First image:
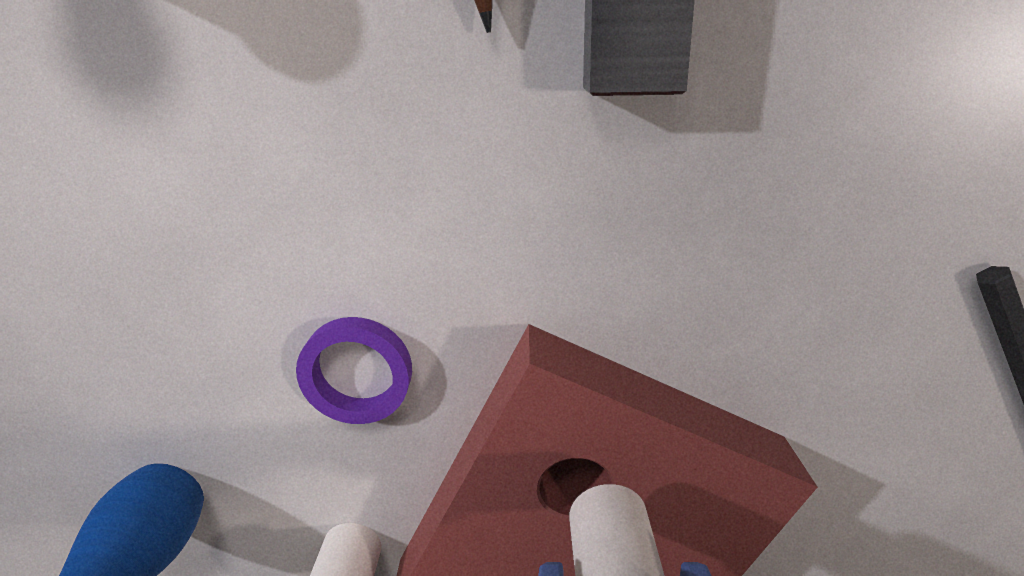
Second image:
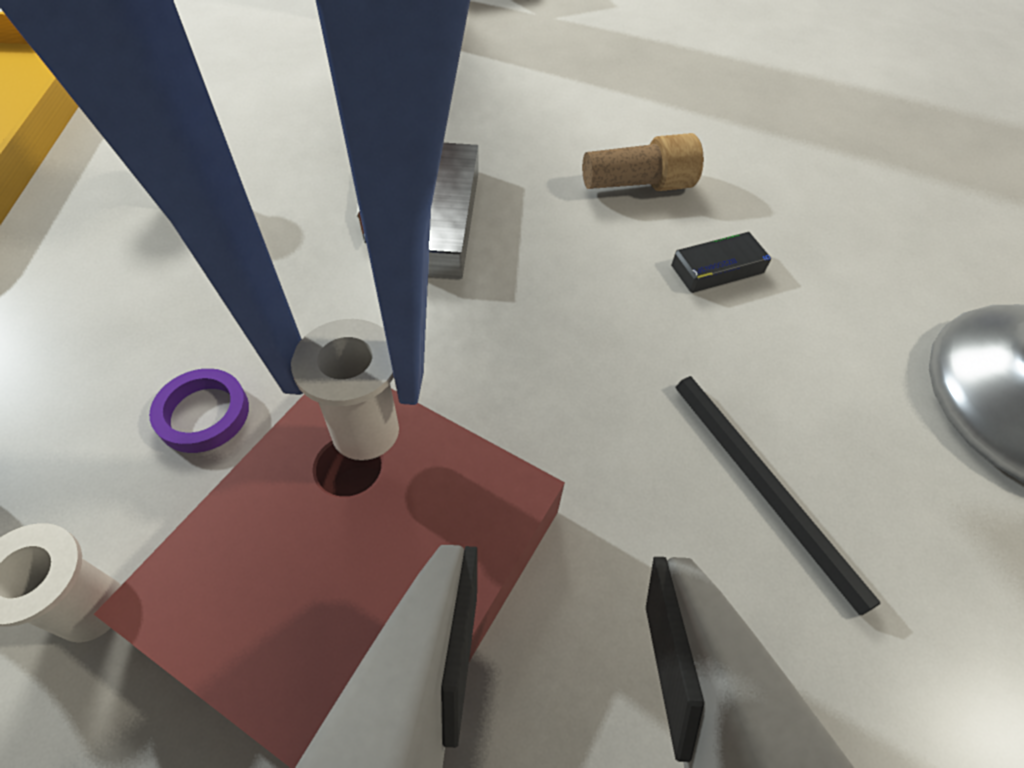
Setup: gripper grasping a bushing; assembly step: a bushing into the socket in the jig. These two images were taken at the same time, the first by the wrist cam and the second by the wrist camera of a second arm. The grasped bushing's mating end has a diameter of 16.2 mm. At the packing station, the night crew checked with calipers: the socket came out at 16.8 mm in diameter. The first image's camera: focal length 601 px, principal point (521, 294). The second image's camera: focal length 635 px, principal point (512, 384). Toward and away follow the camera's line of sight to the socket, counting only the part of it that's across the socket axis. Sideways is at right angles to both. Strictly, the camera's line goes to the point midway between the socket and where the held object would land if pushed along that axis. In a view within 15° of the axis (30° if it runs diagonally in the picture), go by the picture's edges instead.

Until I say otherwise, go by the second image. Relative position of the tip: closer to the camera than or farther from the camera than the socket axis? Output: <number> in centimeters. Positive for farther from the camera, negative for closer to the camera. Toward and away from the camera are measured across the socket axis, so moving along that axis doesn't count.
+0.06

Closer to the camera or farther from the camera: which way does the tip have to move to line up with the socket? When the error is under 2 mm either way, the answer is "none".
none

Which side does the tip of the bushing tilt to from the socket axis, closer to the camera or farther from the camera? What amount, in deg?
1.5 degrees closer

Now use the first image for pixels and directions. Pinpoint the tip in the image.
(607, 515)

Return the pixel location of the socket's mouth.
(575, 489)

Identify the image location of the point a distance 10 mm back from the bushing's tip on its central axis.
(614, 551)

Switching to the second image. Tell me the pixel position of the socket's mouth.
(348, 465)

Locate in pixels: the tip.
(365, 430)

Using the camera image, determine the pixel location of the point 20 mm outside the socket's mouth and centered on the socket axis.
(333, 425)

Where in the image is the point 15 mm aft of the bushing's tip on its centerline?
(355, 395)

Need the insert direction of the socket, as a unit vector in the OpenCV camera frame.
[-0.03, 0.57, 0.82]

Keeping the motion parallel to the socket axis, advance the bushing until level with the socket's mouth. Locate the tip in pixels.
(372, 454)

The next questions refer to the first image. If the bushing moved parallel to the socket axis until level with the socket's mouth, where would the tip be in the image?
(600, 476)
